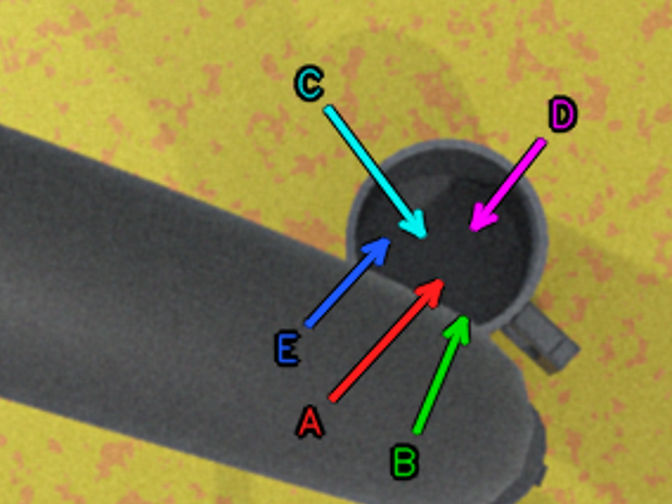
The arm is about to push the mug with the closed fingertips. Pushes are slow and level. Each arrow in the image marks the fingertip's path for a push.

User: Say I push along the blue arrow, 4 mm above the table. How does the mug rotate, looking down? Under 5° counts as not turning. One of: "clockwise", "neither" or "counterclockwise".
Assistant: clockwise
